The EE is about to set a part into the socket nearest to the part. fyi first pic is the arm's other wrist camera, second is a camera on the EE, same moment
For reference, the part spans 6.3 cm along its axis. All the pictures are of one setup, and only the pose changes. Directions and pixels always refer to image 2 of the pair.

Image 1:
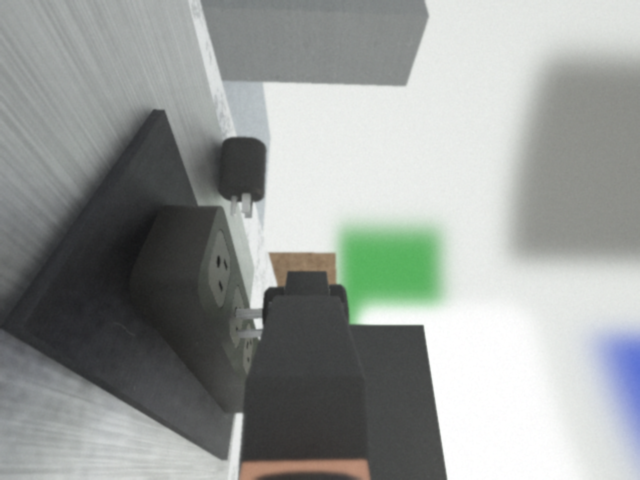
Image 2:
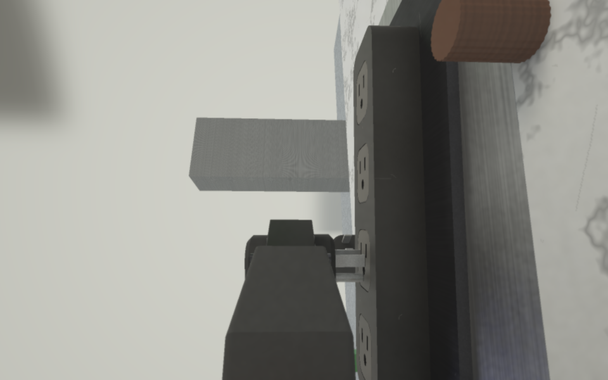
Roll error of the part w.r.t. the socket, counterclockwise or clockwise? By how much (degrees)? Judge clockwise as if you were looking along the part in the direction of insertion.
Clockwise, 8°

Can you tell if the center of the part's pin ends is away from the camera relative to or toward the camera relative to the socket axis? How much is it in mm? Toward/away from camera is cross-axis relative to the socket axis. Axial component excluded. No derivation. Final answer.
Toward, 3 mm

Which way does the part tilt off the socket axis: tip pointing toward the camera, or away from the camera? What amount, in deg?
Toward, 2°

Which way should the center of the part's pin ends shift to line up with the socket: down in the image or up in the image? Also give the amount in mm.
Up, 4 mm
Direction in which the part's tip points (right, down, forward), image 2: [1.00, -0.01, 0.00]

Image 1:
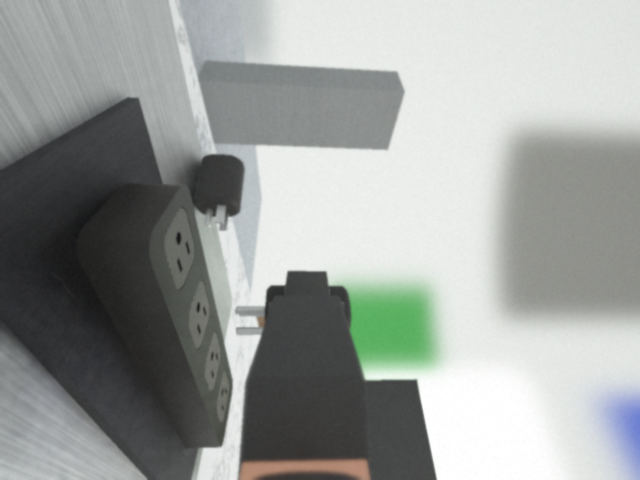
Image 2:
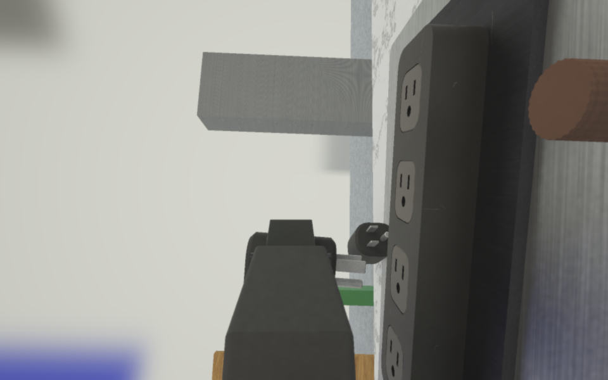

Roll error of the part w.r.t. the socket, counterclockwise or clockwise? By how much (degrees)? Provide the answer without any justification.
Counterclockwise, 3°

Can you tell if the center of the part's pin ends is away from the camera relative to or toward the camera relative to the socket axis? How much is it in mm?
Toward, 1 mm

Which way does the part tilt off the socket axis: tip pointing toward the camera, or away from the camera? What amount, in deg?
Toward, 1°

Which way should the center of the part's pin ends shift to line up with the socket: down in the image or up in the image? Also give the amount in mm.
Down, 2 mm
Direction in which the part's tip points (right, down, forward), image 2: [1.00, 0.08, 0.00]

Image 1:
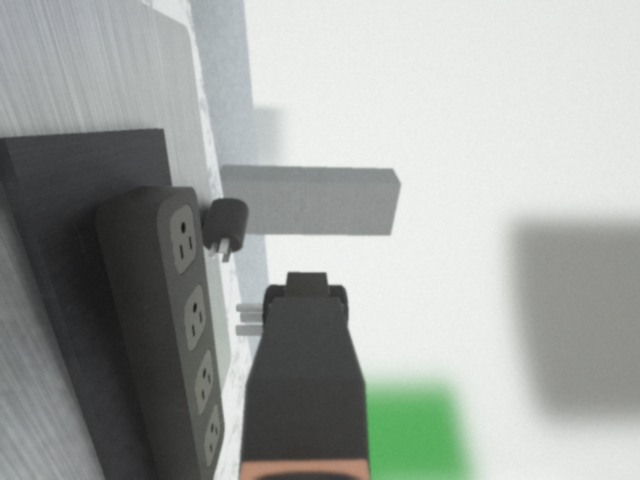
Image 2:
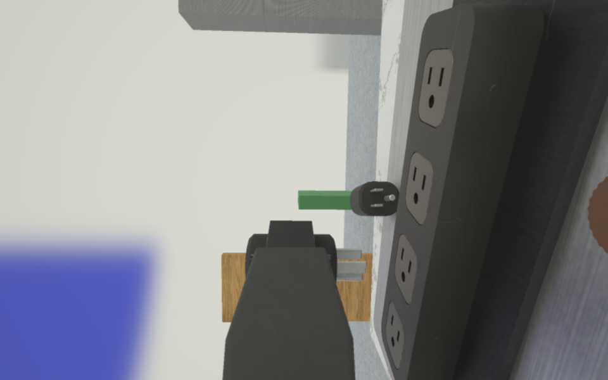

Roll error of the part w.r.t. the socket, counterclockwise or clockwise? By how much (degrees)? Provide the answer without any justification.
0°

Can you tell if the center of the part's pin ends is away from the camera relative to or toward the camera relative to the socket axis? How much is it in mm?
0 mm

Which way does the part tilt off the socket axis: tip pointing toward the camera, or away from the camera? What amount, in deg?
0°

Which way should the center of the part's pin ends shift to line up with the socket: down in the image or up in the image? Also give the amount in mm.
0 mm
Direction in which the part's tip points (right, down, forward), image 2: [1.00, 0.01, 0.04]

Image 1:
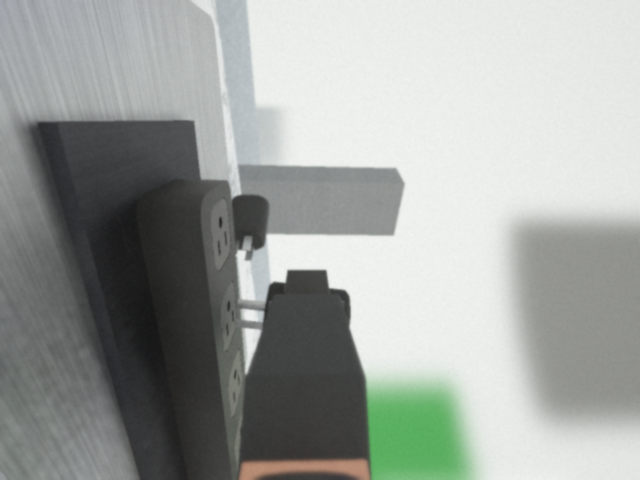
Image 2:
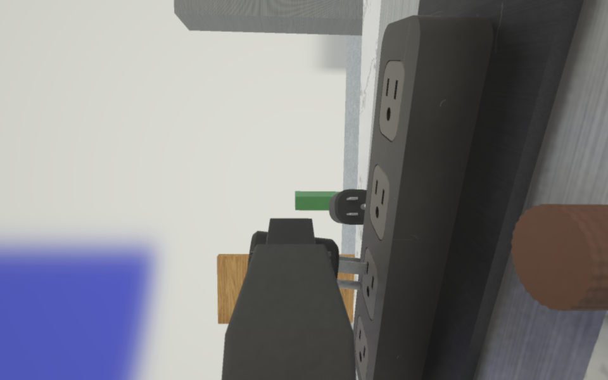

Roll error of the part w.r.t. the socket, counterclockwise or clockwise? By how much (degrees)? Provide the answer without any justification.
Counterclockwise, 22°

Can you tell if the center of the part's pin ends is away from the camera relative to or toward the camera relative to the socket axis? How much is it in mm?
Away, 5 mm

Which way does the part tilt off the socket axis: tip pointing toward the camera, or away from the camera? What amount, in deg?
Away, 4°

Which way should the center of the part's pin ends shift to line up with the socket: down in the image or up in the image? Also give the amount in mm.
Down, 4 mm
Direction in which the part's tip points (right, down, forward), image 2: [0.99, 0.13, 0.09]

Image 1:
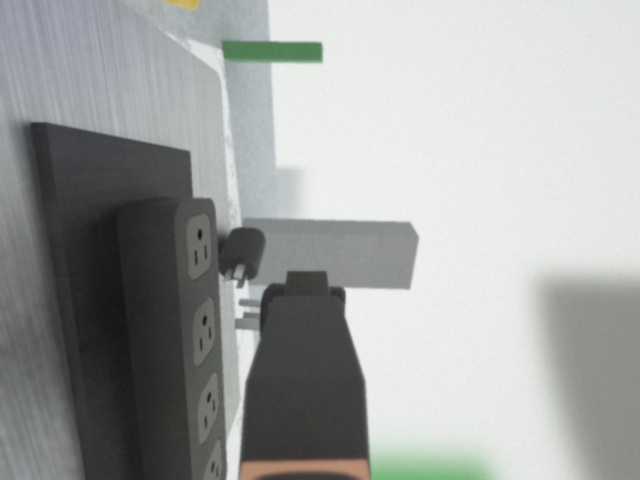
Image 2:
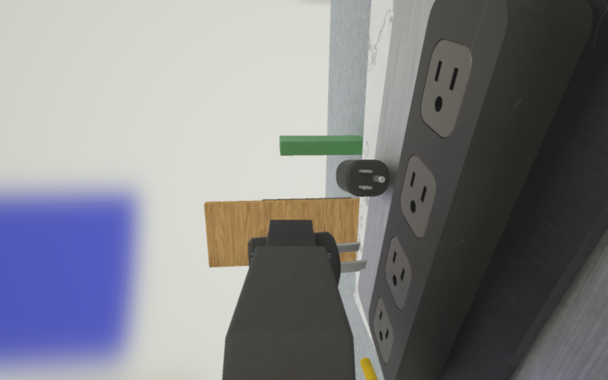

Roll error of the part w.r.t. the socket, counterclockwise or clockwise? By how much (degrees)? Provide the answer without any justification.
Clockwise, 8°

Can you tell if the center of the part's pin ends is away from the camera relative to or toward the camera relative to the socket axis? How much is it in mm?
Away, 14 mm

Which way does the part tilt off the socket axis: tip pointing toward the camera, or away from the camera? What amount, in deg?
Away, 4°

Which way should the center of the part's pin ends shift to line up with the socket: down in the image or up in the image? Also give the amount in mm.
Down, 7 mm
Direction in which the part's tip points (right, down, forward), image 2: [0.98, -0.06, 0.17]
